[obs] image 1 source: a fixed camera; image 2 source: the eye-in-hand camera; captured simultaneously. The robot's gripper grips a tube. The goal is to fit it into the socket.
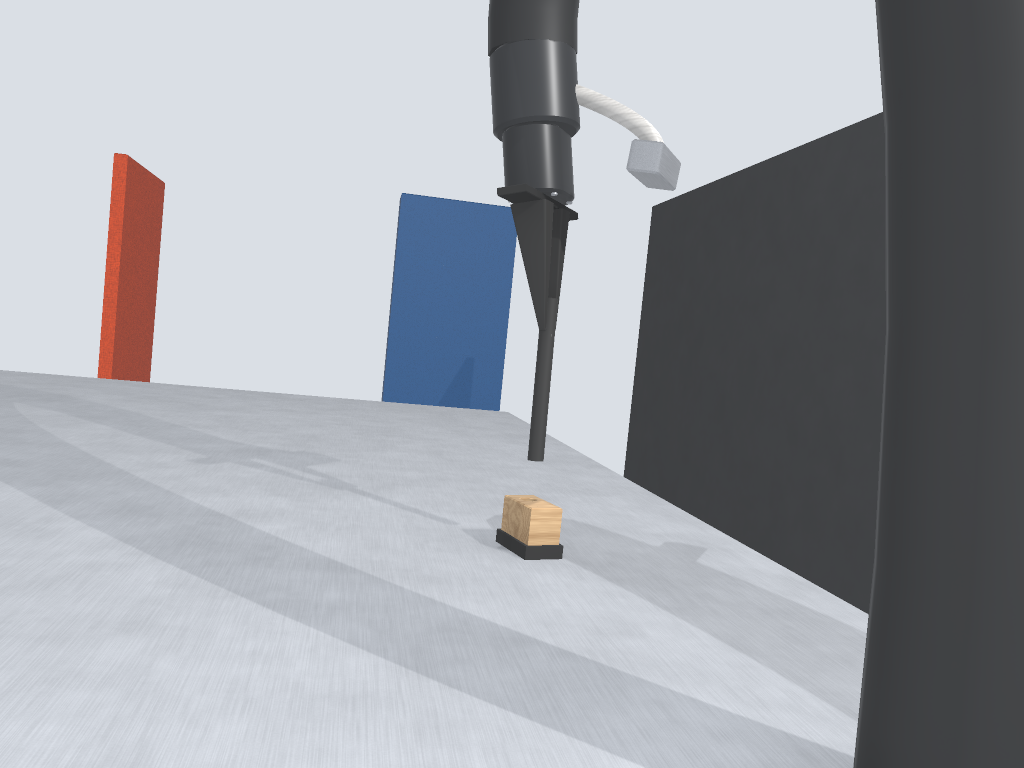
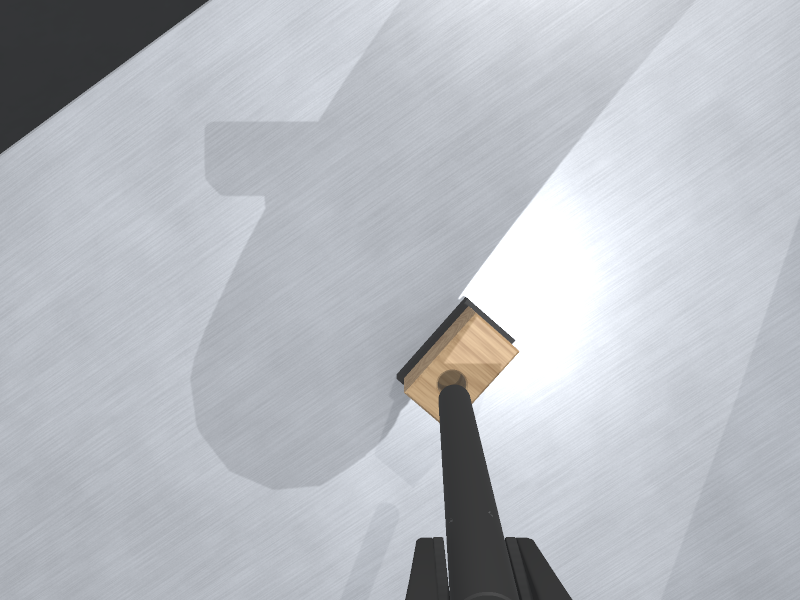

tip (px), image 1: [535, 460]
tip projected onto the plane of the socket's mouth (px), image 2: [447, 381]
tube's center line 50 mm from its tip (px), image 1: [541, 396]
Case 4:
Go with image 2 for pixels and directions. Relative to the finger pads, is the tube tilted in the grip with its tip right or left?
right
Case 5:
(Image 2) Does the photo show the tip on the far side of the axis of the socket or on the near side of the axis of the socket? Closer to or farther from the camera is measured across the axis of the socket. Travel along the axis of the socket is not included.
near side
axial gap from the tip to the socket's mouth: 30.6 mm
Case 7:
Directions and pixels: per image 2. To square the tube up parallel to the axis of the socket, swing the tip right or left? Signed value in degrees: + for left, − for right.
3
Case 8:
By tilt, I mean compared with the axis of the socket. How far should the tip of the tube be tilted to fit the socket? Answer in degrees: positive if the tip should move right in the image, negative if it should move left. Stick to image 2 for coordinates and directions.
-3°
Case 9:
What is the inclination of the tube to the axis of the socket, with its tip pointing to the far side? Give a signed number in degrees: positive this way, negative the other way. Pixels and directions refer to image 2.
-1
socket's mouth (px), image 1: [528, 499]
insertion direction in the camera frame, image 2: [0.00, -0.10, 0.99]
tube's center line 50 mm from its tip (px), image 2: [461, 450]
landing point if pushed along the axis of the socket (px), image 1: [531, 499]
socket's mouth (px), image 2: [451, 385]
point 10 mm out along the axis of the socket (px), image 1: [529, 486]
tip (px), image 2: [454, 400]
